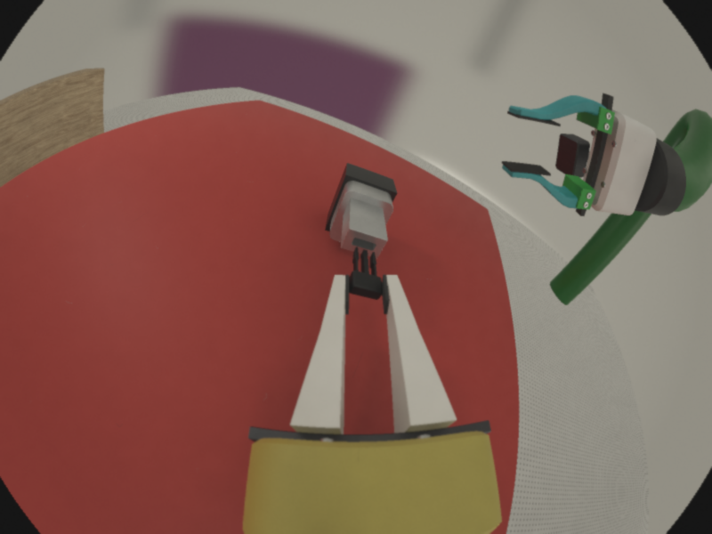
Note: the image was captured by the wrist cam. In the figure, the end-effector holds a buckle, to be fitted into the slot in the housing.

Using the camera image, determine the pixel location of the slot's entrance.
(363, 244)
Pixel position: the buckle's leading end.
(364, 252)
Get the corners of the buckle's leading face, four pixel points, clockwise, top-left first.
(355, 246), (374, 252), (371, 258), (353, 252)
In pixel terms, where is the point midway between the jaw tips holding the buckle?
(365, 281)
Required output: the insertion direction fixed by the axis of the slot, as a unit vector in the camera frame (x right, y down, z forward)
[0.01, -0.69, 0.72]
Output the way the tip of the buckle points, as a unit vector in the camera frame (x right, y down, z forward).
[0.00, -0.66, 0.75]
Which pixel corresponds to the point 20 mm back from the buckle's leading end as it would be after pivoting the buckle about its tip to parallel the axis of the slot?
(364, 271)
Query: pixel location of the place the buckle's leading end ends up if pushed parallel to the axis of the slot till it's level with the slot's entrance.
(363, 248)
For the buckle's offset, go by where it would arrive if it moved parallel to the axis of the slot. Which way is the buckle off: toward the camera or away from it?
Away from the camera, 4.2 mm.
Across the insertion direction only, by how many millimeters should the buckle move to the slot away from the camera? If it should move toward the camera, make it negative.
-4.2 mm
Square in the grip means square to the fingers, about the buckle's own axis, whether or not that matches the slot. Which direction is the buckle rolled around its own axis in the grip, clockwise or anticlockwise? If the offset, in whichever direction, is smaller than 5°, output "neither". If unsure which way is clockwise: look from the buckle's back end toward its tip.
Clockwise
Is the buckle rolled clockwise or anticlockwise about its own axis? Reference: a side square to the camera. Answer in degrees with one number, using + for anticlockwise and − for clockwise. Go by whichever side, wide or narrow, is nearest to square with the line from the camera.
-23.6
